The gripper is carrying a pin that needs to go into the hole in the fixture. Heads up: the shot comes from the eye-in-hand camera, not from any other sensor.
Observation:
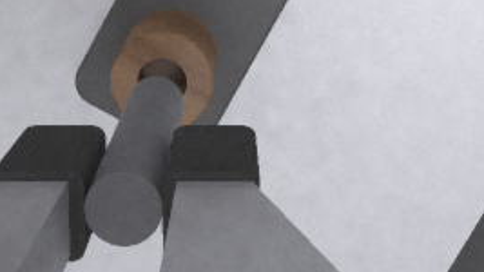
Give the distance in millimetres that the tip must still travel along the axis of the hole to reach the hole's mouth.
Hard to tell when looking along the axis: about 4 to 21 mm. A side view would settle it.

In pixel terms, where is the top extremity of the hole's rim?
(161, 58)

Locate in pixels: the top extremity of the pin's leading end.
(155, 76)

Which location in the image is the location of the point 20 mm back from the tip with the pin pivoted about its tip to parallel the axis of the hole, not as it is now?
(144, 141)

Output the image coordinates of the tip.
(156, 103)

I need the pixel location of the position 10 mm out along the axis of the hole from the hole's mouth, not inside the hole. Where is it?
(157, 97)

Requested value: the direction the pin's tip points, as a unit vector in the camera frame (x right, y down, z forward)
[0.00, -0.15, 0.99]

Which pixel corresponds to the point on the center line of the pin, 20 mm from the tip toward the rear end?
(144, 141)

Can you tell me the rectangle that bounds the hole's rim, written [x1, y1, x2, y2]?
[136, 58, 186, 107]

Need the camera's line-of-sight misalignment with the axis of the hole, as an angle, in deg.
13

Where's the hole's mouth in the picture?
(161, 82)

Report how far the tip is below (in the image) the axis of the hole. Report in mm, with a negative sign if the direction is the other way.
-1.0

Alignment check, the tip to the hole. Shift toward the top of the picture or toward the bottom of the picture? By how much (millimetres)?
1.0 mm down

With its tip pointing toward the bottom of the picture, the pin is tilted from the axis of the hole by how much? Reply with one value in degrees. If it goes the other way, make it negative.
0

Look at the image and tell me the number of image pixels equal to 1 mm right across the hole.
6.3

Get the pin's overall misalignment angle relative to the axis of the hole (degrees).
0
